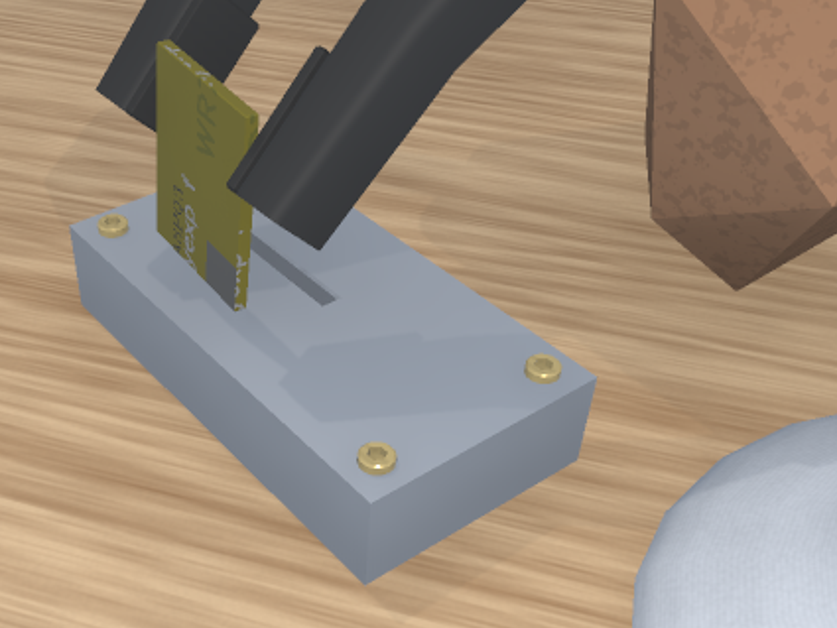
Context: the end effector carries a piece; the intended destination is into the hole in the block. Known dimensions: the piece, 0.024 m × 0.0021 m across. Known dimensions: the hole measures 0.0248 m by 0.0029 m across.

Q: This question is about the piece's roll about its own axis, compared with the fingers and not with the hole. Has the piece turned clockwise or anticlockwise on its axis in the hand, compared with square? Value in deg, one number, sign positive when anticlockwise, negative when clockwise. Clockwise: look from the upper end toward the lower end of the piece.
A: -3
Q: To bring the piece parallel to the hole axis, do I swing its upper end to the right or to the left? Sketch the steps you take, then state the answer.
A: Lower end at x=199, y=268
30 mm back along its center line: x=205, y=89
If it were straight, that would be at x=187, y=89
The difference has a component of 17.8 px to the right
At about 7.24 px/mm, that's 17.8 / 7.24 = 2.5 mm
Its upper end leans asin(2.5 / 30) = 5° that way, so its lower end points to the left
So: Left
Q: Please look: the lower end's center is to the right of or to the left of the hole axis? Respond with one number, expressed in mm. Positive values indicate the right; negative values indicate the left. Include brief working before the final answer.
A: Lower end at x=199, y=268, hole at x=283, y=263
Gap along the axis ≈ 3.9 mm
Pushed straight in, it lands at x=201, y=289
Its miss has a component of 82.8 px to the left
Scale that way ≈ 6.24 px/mm
Offset = 82.8 / 6.24 = 13.3 mm
So: -13.3
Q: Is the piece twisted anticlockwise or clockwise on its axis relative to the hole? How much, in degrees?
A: Clockwise, 3°
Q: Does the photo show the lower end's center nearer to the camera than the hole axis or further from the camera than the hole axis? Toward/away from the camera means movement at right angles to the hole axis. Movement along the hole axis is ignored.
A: Nearer
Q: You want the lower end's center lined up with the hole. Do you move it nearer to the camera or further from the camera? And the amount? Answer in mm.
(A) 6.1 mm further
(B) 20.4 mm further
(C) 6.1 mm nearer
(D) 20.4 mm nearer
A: A
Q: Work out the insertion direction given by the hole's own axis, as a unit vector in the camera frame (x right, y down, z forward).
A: [0.02, 0.71, 0.70]
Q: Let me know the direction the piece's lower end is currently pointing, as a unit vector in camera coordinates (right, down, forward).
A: [-0.06, 0.71, 0.70]
